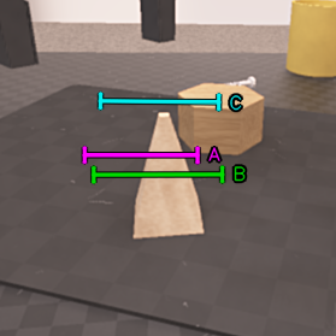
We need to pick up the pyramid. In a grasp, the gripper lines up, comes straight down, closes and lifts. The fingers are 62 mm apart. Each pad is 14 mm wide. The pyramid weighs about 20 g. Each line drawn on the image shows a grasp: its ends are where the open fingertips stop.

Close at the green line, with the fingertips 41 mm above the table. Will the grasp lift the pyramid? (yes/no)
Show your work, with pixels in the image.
Open fingertips: [93, 174] and [222, 174]
Way in: clear.
Between the pads: nothing. They close 9 mm to the side of it.
Answer: no
